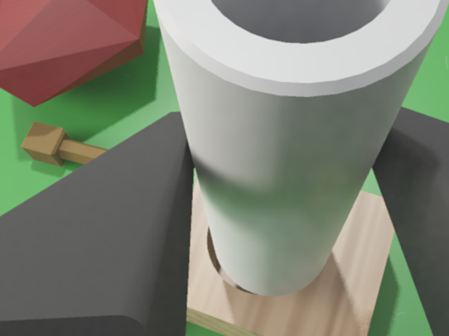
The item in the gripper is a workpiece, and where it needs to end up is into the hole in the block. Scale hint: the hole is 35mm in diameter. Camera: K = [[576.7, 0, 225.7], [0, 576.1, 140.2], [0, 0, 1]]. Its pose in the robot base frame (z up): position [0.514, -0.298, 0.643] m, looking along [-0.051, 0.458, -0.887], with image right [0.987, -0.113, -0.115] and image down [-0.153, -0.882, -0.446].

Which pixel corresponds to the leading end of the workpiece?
(271, 237)

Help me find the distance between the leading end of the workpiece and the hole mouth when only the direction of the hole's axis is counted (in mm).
8.9

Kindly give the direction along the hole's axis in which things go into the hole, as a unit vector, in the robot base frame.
[0.00, 0.00, -1.00]

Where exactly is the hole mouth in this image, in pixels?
(262, 237)

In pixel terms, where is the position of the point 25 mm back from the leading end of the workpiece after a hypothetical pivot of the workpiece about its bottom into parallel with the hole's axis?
(267, 207)

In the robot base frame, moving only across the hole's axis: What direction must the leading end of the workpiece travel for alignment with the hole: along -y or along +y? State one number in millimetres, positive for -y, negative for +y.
-3.1

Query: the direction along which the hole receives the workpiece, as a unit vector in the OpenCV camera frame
[0.12, 0.45, 0.89]

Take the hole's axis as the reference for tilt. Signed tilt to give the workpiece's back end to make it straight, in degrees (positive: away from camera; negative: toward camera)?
+2.2°

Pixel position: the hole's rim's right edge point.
(318, 228)

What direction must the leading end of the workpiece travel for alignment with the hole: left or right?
left

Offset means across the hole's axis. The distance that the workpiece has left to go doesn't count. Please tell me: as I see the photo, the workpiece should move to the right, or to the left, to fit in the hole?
To the left

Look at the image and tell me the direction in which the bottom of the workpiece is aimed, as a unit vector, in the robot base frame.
[-0.07, 0.04, -1.00]

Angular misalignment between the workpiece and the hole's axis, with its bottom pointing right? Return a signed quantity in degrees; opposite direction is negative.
-3.8

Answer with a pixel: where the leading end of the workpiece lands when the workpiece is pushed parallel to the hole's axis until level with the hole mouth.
(273, 245)

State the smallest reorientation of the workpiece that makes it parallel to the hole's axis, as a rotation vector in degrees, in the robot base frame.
[-2, -4, 0]

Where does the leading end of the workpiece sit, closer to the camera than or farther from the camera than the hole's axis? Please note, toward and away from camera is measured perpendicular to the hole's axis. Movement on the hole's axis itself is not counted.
closer
